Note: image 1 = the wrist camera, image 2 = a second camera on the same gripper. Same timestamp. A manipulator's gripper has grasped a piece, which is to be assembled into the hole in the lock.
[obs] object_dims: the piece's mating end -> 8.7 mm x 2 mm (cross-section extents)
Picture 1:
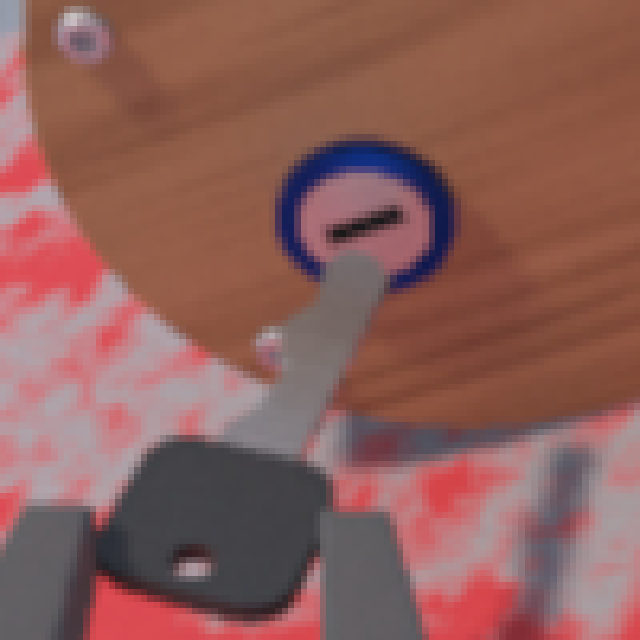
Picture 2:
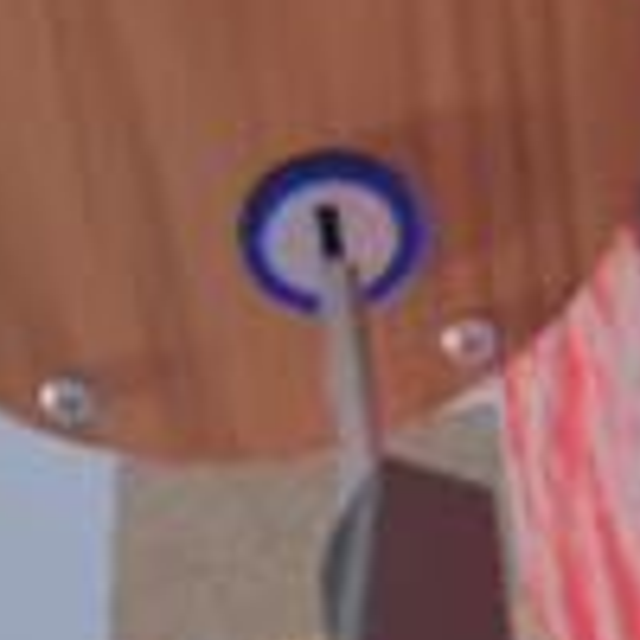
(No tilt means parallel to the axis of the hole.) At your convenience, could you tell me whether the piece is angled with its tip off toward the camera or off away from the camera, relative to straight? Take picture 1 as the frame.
Toward
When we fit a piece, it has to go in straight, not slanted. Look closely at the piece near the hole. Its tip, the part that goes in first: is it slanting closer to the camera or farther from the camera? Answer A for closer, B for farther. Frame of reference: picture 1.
A
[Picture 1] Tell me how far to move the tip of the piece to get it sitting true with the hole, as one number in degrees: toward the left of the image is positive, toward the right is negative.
12°
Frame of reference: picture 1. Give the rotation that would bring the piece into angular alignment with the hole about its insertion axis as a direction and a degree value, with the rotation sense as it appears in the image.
anticlockwise 26 deg
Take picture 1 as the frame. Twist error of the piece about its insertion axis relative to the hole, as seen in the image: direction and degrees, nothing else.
clockwise 26°
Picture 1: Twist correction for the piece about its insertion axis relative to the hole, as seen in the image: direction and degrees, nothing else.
counterclockwise 26°
